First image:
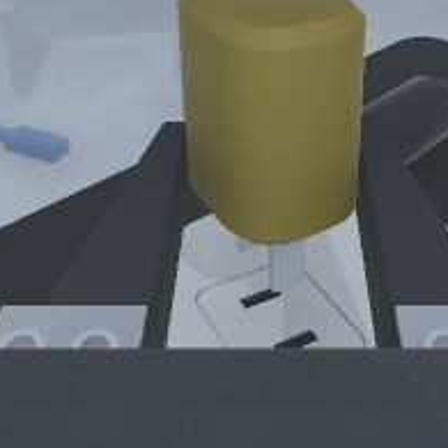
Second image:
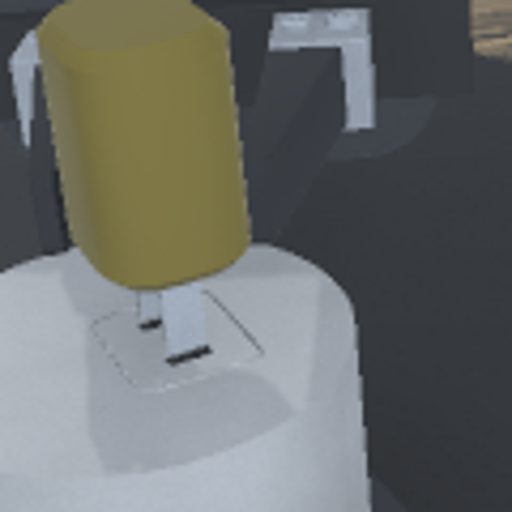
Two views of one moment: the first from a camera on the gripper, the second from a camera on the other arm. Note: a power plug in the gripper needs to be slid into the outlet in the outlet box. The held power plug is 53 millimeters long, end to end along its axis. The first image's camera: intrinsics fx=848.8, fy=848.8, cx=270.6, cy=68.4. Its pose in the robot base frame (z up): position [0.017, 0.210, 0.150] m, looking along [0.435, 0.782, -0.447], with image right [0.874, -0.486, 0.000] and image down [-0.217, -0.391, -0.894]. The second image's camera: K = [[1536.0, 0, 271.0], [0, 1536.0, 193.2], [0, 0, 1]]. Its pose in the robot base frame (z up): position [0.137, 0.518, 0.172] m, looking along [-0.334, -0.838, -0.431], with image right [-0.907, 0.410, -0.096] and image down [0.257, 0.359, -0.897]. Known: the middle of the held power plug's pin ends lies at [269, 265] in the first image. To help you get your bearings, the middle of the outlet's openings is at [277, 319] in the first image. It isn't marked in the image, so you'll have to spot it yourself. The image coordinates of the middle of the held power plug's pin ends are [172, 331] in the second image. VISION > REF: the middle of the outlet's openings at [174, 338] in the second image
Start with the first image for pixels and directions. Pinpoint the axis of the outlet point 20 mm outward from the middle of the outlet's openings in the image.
[278, 227]
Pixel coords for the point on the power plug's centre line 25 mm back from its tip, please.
[269, 147]
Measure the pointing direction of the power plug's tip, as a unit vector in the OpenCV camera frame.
[0.00, 0.90, 0.44]
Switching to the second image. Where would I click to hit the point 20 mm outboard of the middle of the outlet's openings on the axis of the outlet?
[159, 230]
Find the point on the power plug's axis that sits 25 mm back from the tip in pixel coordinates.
[152, 189]
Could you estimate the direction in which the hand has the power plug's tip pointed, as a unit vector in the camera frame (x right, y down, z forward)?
[0.10, 0.89, 0.44]
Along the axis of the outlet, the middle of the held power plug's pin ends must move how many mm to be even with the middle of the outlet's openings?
5.8 mm
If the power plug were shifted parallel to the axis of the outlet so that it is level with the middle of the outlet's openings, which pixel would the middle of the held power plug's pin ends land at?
[177, 362]
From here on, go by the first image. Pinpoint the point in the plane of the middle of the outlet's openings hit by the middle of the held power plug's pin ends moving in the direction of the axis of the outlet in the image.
[269, 290]
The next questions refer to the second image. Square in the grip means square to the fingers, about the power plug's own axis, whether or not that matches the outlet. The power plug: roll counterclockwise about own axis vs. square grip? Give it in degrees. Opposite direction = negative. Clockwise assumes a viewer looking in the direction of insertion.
29.1
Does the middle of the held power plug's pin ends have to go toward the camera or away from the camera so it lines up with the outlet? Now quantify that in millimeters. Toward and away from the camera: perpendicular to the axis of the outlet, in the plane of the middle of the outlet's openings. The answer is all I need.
Away, 7.6 mm
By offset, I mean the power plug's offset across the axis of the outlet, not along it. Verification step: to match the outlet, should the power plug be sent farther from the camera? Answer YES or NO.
YES
